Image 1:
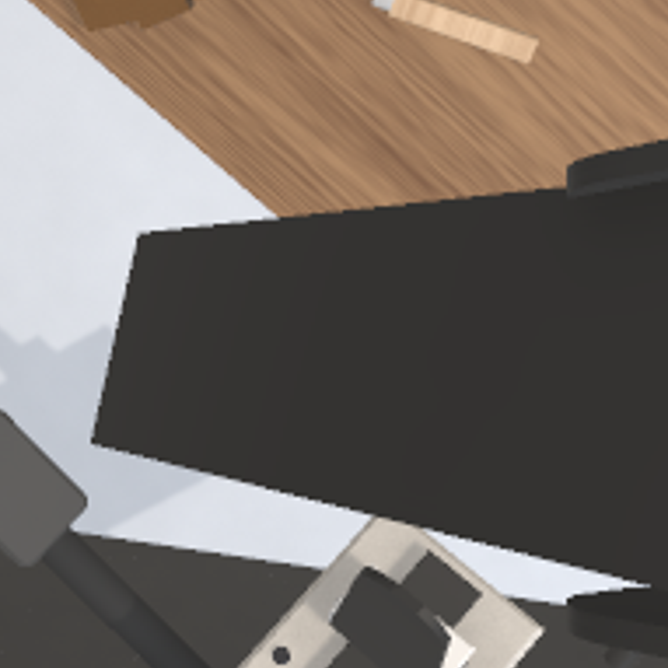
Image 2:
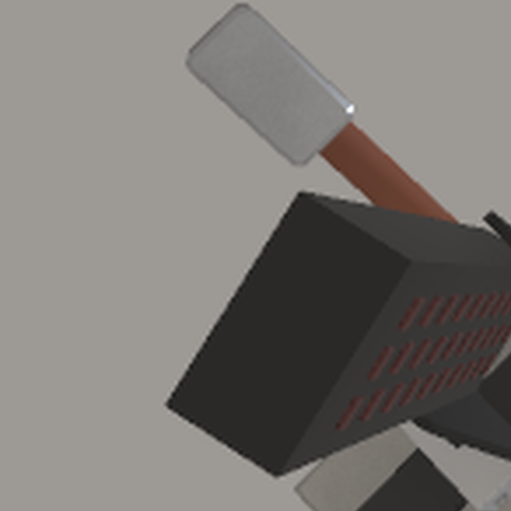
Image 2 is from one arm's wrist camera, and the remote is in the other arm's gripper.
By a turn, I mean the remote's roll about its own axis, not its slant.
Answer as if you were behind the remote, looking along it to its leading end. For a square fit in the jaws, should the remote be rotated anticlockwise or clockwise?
Anticlockwise
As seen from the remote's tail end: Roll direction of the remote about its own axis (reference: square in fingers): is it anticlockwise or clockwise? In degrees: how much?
Clockwise, 12°
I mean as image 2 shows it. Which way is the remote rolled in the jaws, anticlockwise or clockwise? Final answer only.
Anticlockwise
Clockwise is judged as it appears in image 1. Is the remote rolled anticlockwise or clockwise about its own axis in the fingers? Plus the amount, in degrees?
Clockwise, 12°
